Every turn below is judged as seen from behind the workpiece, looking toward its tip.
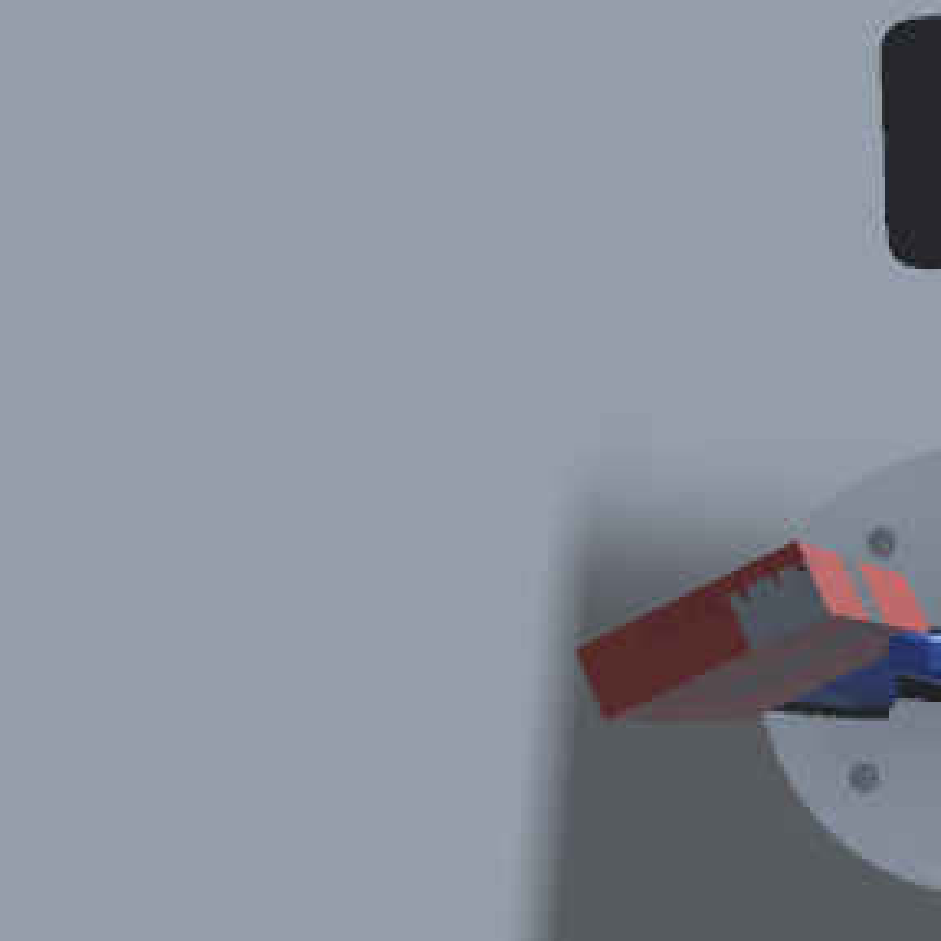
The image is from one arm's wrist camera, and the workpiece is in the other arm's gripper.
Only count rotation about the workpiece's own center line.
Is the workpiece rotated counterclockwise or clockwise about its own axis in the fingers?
Clockwise

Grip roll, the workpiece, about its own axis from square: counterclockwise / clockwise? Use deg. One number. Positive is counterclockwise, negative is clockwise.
-29
